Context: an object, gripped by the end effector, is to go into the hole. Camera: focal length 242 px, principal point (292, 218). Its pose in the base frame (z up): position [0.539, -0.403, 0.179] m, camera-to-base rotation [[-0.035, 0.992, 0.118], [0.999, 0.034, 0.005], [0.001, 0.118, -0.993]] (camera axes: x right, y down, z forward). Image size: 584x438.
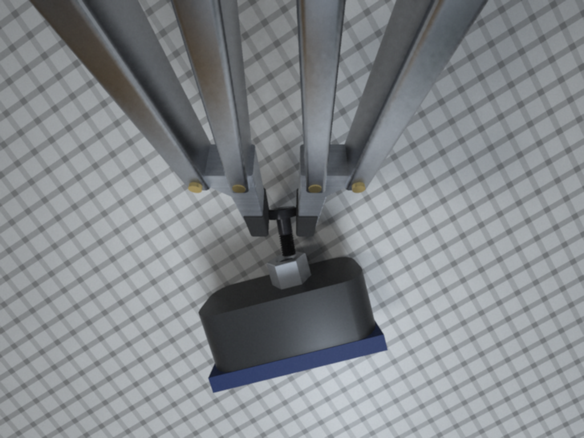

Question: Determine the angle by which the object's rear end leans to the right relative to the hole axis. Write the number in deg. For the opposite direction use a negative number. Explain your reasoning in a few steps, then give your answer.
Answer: Tip at (289, 254)
20 mm back along its center line: (283, 219)
If it were straight, that would be at (279, 219)
The difference has a component of 3.9 px to the right
At about 1.85 px/mm, that's 3.9 / 1.85 = 2.1 mm
Its rear end leans asin(2.1 / 20) = 6° that way, so its tip points to the left
So: 6

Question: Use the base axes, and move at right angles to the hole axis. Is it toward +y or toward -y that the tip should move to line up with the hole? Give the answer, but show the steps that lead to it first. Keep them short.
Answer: Move to the right ≈ -2.3 mm, along [-0.29, 0.95, -0.09]
Move away from the viewer ≈ 1.8 mm, along [0.03, -0.08, -1.00]
y: -2.3 × 0.95 + 1.8 × -0.08 = -2.3 mm
So: -y

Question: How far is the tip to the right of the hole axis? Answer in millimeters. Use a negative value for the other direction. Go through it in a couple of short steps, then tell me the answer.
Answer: Tip at (289, 254), hole at (285, 257)
Gap along the axis ≈ 1.7 mm
Pushed straight in, it lands at (289, 257)
Its miss has a component of 4.2 px to the right
Scale that way ≈ 1.81 px/mm
Offset = 4.2 / 1.81 = 2.3 mm
So: 2.3

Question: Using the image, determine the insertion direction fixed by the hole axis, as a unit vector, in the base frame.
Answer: [0.96, 0.29, 0.00]

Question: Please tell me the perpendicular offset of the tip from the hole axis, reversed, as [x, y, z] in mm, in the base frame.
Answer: [0.7, -2.4, -1.6]

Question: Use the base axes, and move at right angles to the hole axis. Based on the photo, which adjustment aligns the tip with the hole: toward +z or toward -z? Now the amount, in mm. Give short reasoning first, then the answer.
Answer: Move to the right ≈ -2.3 mm, along [-0.29, 0.95, -0.09]
Move away from the viewer ≈ 1.8 mm, along [0.03, -0.08, -1.00]
z: -2.3 × -0.09 + 1.8 × -1.0 = -1.6 mm
So: 1.6 mm -z

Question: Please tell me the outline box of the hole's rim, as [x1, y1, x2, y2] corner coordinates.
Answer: [278, 254, 293, 260]

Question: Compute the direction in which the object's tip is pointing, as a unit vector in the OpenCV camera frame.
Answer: [0.15, 0.98, 0.12]
